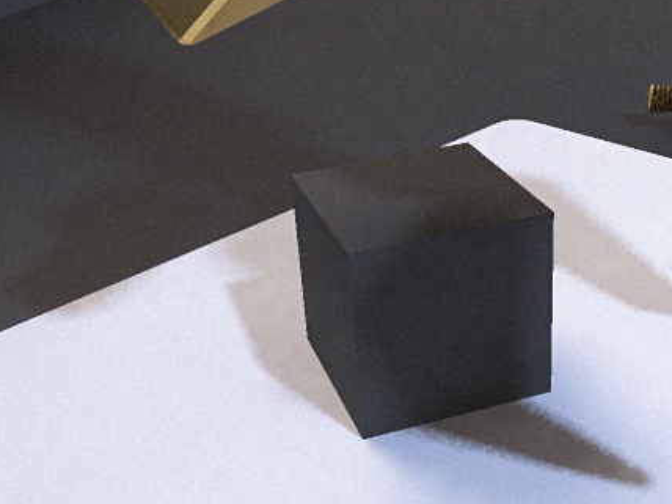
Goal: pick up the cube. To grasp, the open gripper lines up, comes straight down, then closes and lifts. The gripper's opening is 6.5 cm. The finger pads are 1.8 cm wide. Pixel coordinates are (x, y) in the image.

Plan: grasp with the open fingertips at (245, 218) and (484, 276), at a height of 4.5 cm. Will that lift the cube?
No
